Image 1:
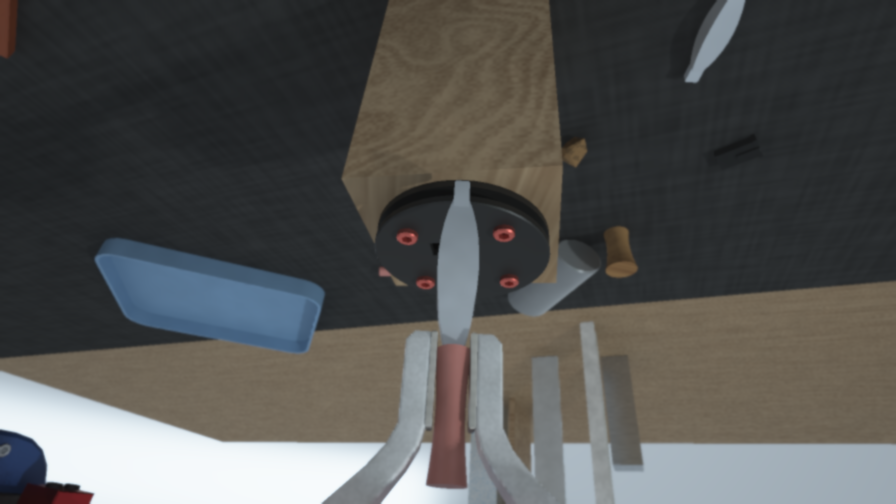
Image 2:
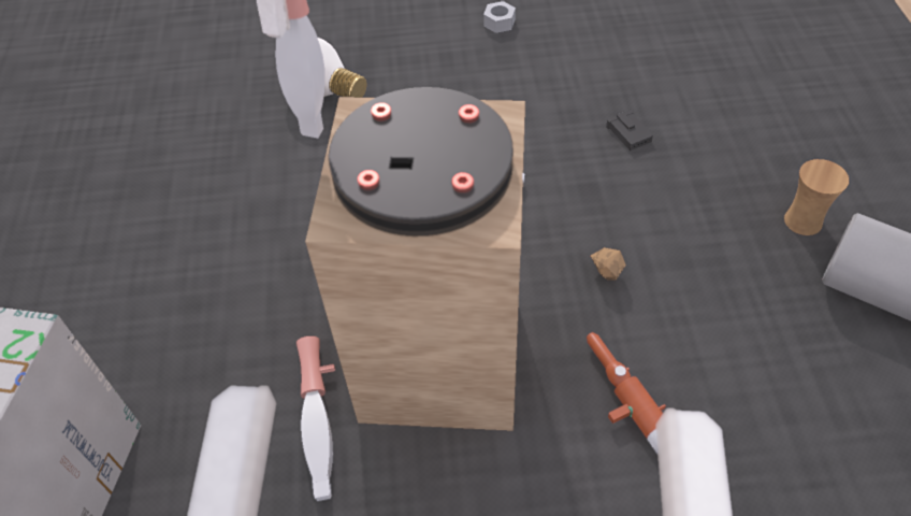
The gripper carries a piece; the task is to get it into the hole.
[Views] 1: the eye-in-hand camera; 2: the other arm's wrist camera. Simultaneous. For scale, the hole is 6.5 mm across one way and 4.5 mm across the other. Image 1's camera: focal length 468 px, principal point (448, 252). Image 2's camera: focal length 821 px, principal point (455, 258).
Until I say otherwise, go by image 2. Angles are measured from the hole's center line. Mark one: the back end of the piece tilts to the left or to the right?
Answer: right

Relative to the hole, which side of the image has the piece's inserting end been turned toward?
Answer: Left

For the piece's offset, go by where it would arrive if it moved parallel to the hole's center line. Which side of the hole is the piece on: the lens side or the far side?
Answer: the far side

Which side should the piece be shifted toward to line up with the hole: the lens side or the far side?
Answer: the lens side

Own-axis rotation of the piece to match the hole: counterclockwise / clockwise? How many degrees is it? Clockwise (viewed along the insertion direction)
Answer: Counterclockwise, 11°

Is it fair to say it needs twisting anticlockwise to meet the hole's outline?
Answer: Yes

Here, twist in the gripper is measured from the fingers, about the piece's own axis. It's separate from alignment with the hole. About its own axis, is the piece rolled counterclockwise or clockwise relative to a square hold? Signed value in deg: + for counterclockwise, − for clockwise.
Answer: 0

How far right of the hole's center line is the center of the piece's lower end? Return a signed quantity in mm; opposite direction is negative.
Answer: -24.0

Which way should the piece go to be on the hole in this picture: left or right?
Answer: right
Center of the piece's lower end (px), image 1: (462, 186)
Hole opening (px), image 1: (438, 249)
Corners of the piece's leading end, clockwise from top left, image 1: (456, 180), (468, 181), (467, 193), (455, 192)
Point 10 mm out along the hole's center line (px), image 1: (435, 277)
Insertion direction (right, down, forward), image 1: [0.07, -0.83, 0.55]
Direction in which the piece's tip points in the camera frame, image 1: [0.06, -0.86, 0.51]
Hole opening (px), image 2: (401, 163)
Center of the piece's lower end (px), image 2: (312, 133)
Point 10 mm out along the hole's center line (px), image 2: (398, 138)
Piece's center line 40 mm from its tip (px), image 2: (292, 20)
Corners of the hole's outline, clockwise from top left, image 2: (391, 157), (413, 157), (411, 169), (389, 168)
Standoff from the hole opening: 0.2 mm
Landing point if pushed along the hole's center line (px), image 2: (312, 133)
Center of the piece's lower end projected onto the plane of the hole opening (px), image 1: (462, 186)

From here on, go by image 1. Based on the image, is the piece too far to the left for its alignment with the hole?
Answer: No

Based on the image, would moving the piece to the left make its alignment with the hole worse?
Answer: No

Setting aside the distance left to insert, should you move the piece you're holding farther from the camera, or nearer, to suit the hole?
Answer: Farther

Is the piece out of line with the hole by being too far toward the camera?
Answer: Yes
